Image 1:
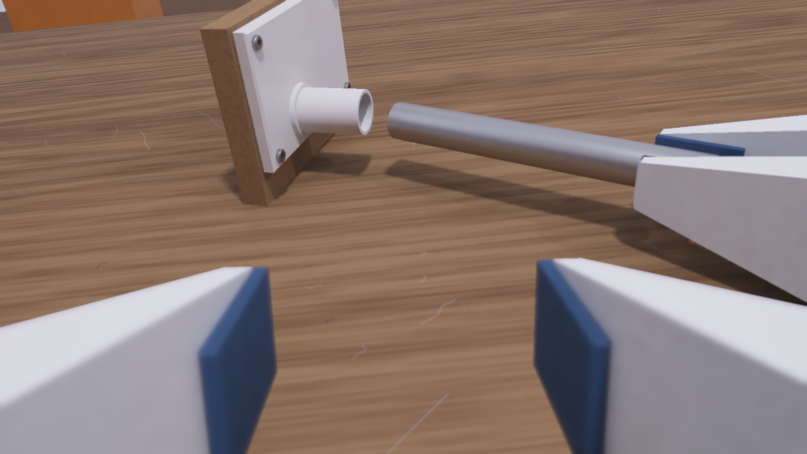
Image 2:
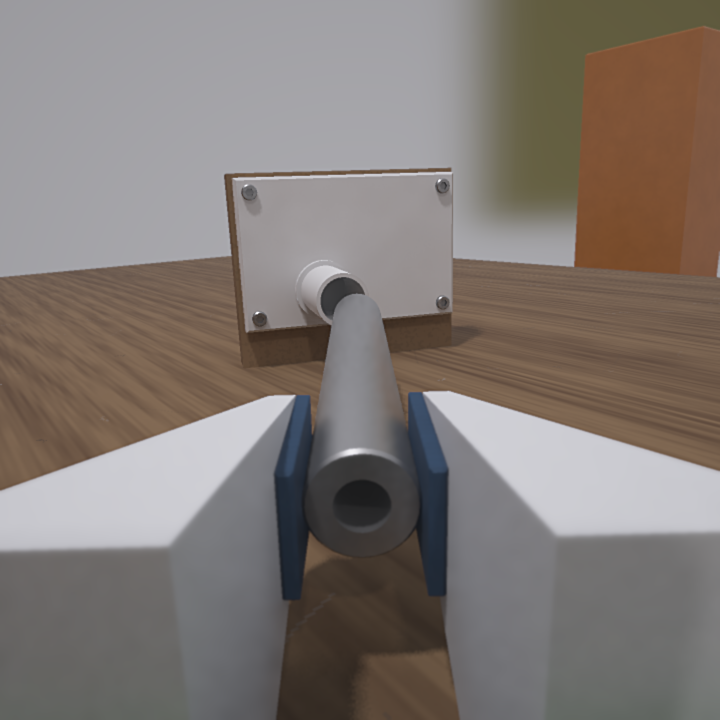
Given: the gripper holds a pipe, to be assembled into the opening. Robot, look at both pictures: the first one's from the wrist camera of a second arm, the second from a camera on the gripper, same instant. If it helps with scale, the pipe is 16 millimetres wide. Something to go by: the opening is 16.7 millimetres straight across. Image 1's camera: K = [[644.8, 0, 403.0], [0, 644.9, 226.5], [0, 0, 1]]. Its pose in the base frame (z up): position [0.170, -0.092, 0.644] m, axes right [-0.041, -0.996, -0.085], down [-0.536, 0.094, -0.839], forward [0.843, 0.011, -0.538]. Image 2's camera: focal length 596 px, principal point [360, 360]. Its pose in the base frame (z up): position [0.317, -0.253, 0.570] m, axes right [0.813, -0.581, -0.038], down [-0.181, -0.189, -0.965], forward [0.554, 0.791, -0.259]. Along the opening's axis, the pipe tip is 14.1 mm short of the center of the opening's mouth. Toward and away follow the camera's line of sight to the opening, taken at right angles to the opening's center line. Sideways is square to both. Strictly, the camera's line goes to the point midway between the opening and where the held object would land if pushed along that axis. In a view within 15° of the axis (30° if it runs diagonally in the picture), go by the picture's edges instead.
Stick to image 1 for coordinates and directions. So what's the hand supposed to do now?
Tilt the pipe's rear end 7° toward the top of the picture and 14° further from the camera, pivoting on its tip. Shift the pipe 3.0 mm toward the top of the picture and 2.5 mm nearer to the camera. Then slide it straight in.
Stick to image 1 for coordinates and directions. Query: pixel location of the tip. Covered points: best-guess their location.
[397, 120]
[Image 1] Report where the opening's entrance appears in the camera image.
[365, 112]
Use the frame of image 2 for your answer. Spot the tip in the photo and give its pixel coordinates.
[357, 317]
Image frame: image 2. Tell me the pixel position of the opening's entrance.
[343, 300]
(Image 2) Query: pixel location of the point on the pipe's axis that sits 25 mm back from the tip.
[357, 333]
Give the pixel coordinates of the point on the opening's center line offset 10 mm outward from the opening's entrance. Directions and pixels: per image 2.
[350, 304]
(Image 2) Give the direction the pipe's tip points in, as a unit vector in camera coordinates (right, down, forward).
[-0.01, -0.26, 0.96]
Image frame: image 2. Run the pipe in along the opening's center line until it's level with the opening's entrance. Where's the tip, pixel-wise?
[346, 310]
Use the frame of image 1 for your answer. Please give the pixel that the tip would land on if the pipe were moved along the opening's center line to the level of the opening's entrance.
[367, 119]
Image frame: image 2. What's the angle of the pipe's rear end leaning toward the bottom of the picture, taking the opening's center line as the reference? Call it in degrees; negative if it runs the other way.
9
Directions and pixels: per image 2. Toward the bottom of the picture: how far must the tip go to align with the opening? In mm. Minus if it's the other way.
-2.5
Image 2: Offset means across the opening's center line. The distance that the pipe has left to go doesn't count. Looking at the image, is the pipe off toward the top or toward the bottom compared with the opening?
It's off toward the bottom of the image.
